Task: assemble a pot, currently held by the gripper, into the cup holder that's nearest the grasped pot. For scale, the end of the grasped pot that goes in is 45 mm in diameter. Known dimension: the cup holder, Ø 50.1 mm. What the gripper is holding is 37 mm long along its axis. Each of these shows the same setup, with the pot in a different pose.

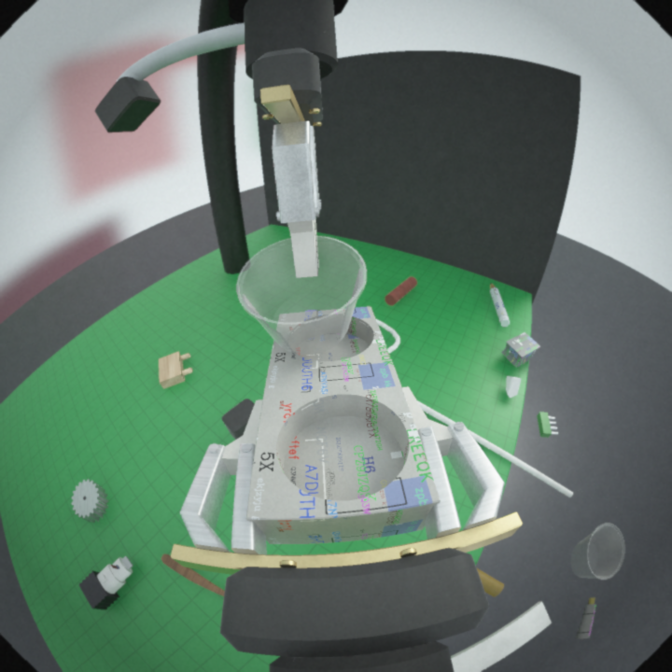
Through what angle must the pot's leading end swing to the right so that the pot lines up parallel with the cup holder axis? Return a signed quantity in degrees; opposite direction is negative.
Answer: -2
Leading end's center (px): (309, 321)
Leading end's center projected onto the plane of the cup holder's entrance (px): (311, 335)
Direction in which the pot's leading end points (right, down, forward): [0.05, 0.58, 0.81]

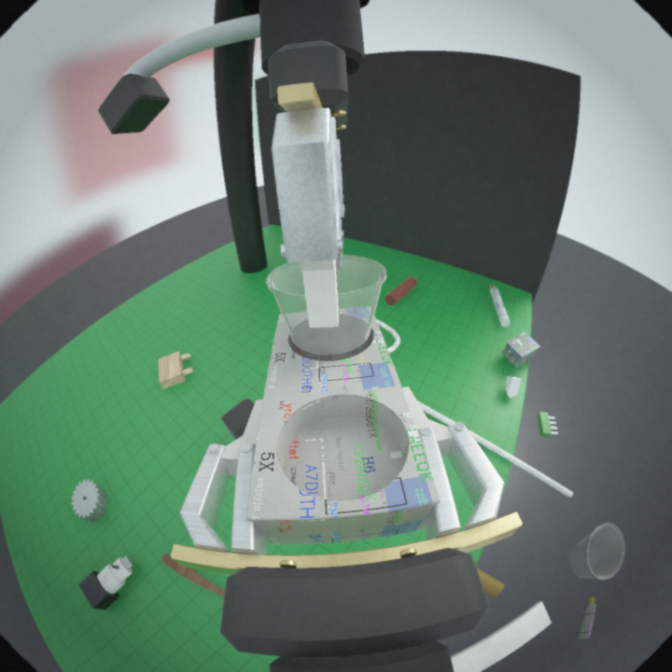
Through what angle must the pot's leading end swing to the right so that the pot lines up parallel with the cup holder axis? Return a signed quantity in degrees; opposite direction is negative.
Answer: 0
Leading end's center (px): (330, 331)
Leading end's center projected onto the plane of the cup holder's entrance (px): (330, 334)
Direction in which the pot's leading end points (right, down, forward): [0.05, 0.84, 0.54]

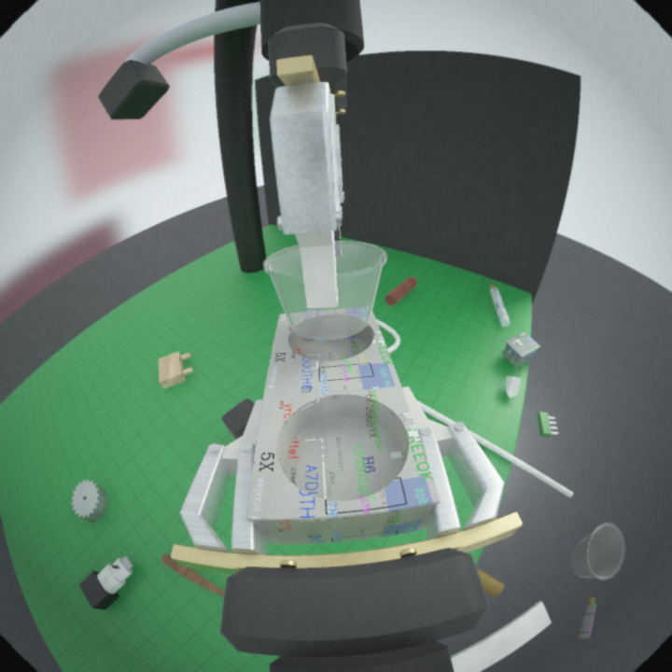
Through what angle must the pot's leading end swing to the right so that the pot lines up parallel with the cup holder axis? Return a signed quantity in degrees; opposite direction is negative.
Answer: 0
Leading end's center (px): (329, 318)
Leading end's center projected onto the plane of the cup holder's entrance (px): (330, 334)
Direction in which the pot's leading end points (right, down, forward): [0.06, 0.84, 0.54]

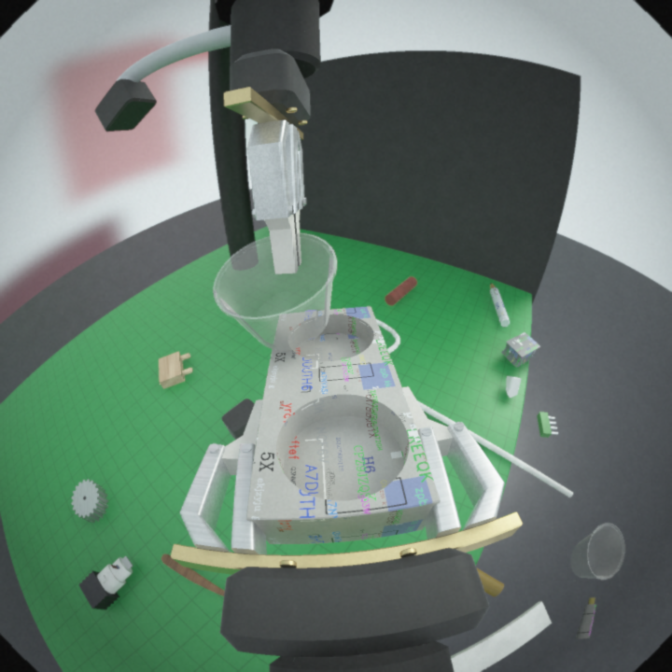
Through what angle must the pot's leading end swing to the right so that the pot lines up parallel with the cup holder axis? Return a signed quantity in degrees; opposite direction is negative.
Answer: -7
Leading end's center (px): (290, 317)
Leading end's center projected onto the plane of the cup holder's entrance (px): (293, 335)
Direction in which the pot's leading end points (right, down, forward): [0.12, 0.58, 0.80]

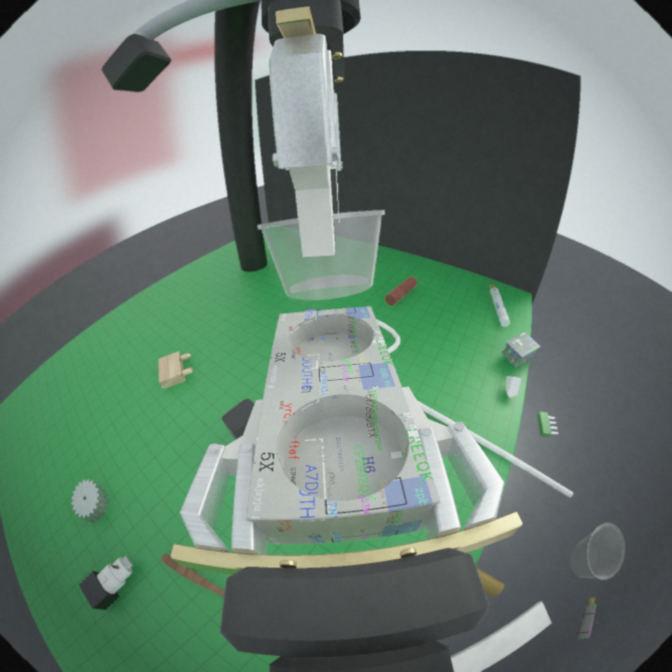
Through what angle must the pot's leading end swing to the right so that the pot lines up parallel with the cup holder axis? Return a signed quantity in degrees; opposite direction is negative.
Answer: -3
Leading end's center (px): (329, 286)
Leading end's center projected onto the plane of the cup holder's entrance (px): (332, 337)
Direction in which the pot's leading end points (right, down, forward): [0.11, 0.90, 0.41]

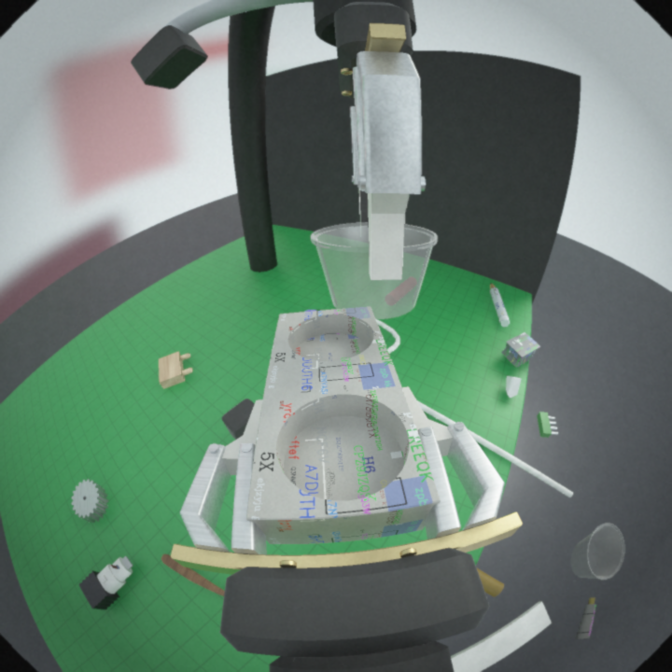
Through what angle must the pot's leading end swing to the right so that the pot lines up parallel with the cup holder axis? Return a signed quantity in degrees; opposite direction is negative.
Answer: 0
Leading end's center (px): (374, 299)
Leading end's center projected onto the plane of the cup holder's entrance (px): (373, 333)
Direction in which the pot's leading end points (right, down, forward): [0.06, 0.84, 0.54]

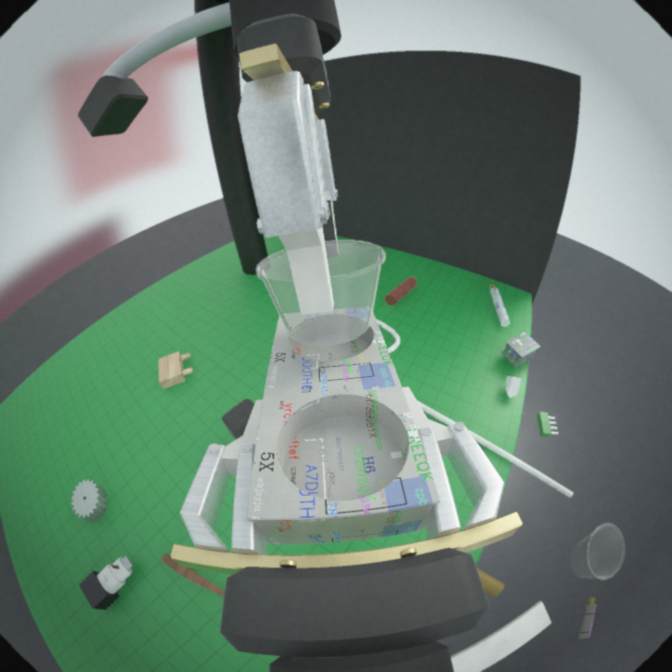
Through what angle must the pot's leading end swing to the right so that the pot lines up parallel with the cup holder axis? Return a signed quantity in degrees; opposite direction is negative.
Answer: -3
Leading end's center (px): (328, 321)
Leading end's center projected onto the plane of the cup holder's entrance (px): (330, 341)
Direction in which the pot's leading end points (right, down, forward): [0.10, 0.83, 0.54]

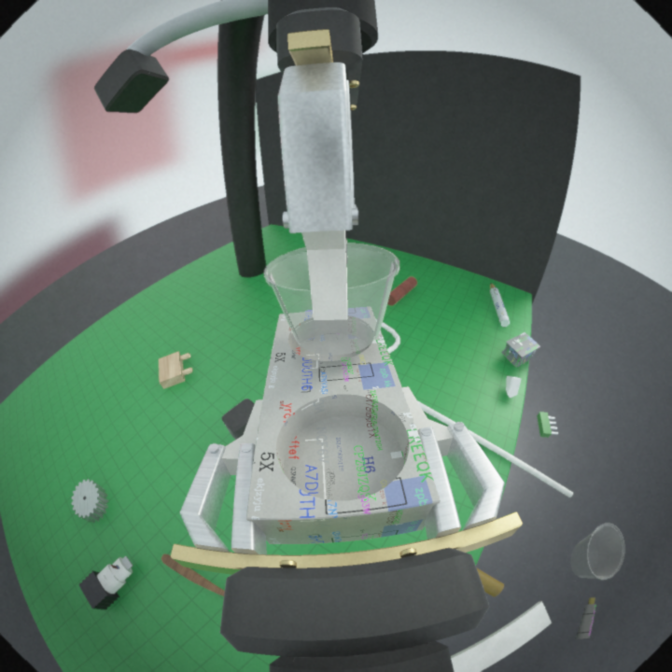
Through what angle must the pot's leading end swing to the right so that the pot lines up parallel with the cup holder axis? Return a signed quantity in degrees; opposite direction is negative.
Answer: -1
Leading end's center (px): (336, 328)
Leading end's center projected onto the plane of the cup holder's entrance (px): (337, 346)
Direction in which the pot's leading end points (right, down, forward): [0.07, 0.82, 0.57]
